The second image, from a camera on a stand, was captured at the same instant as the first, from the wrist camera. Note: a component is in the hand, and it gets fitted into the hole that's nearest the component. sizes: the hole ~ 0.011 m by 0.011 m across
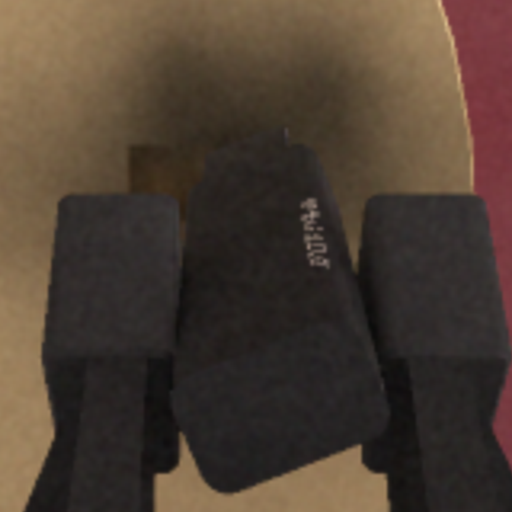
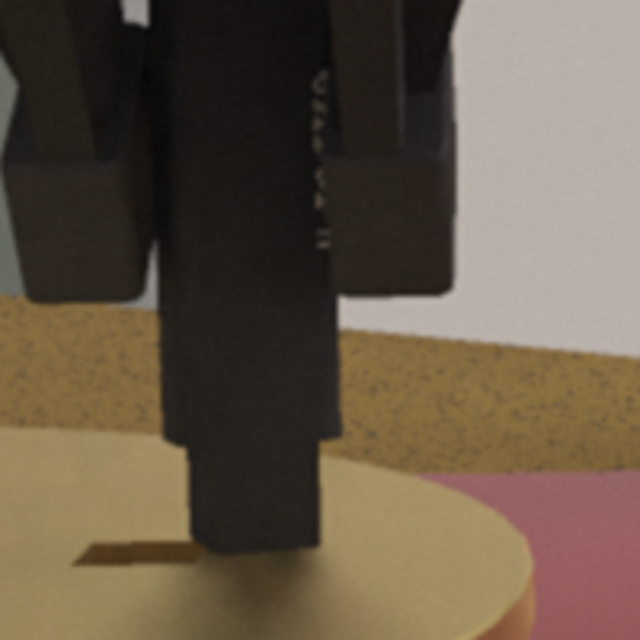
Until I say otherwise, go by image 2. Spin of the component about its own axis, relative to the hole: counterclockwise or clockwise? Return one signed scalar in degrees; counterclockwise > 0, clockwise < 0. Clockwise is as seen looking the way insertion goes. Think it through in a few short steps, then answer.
Across its tip, its midline runs from (205, 547) to (303, 540)
Matched to the hole, that would run from (204, 544) to (305, 543)
So it's rolled about 22° counterclockwise
=> 22
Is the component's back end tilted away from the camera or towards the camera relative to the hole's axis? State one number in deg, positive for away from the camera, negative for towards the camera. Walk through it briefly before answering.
If it were straight, the component would be seen about 79° from end-on
It's seen about 80° from end-on
Its back end leans 80 - 79 = 1° away from the camera, so its tip points towards the camera
=> 1
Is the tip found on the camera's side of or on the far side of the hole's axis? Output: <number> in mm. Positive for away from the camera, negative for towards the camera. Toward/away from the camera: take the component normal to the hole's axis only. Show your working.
Image 2: tip at (254, 543), hole at (142, 553)
Image 1: tip at (260, 175), hole at (174, 191)
Let g be the gap along the axis, d the offset away from image 2's camera, and s the offset to the right in image 2
s ≈ 10.0 mm
In image 2 it looks 0.4 mm out along the axis: 0.98 g + 0.19 d = 0.4
In image 1 it looks -2.7 mm out along the axis: 0.36 g - 0.91 d - 0.23 s = -2.7
Solving: g = 0.3 mm, d = 0.6 mm
=> 0.6
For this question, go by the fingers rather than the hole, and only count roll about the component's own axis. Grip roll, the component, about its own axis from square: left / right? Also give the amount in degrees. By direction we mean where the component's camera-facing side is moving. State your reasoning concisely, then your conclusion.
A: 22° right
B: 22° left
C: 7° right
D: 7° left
Across its tip, its midline runs from (205, 547) to (303, 540)
Square in the fingers, that would run from (204, 544) to (305, 543)
So it's rolled about 22° right
=> A
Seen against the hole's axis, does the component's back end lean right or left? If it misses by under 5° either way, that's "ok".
ok
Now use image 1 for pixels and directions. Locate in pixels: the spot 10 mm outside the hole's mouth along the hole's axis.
(170, 226)
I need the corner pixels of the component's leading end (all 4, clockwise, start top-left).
(207, 154), (282, 124), (312, 196), (238, 226)
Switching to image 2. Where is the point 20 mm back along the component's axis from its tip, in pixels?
(248, 320)
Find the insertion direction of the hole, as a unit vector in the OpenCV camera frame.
[0.02, 0.99, 0.14]
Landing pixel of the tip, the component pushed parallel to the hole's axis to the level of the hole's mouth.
(255, 547)
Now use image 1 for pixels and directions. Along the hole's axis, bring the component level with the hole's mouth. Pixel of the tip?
(259, 174)
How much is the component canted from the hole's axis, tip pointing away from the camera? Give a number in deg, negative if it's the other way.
1
